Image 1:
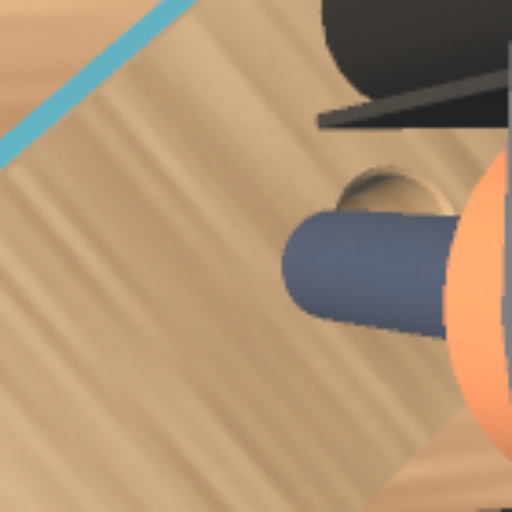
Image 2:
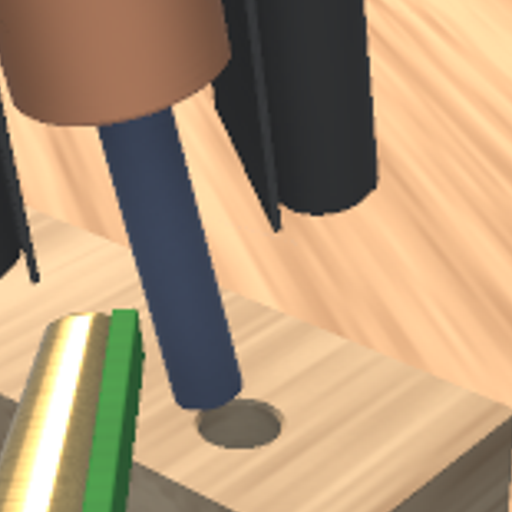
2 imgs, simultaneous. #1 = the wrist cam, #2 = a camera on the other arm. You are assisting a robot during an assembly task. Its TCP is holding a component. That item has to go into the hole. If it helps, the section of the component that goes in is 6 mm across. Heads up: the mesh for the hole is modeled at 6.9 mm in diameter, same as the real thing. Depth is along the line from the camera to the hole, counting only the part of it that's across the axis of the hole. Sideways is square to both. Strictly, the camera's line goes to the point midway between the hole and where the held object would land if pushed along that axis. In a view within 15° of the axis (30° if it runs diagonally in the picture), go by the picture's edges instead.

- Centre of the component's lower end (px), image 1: (332, 264)
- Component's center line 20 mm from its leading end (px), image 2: (152, 183)
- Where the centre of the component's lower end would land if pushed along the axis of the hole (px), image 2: (208, 397)
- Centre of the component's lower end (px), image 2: (208, 389)
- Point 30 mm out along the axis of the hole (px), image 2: (241, 84)
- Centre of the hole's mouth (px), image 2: (239, 423)
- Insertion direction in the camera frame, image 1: [-0.31, 0.13, 0.94]
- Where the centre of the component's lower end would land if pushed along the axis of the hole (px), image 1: (326, 267)
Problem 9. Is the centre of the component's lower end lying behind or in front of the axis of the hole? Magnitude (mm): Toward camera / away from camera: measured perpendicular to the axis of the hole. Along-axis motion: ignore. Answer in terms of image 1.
4.7 mm in front
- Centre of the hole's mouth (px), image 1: (396, 232)
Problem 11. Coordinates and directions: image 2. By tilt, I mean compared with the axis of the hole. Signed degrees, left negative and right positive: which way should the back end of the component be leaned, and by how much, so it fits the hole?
+12°
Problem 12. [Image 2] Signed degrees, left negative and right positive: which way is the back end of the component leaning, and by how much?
-12°
